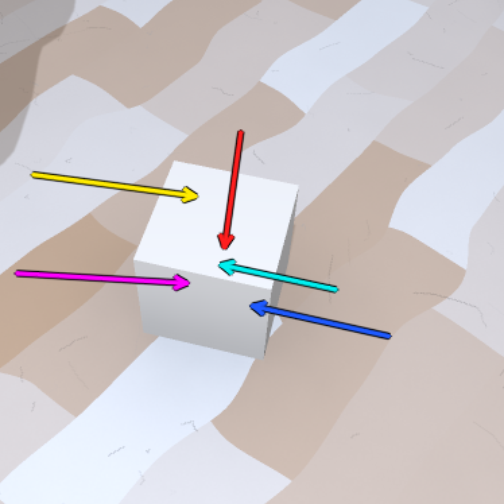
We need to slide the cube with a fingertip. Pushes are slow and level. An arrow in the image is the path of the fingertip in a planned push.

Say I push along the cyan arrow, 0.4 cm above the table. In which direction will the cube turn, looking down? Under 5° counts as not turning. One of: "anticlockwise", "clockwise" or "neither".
anticlockwise
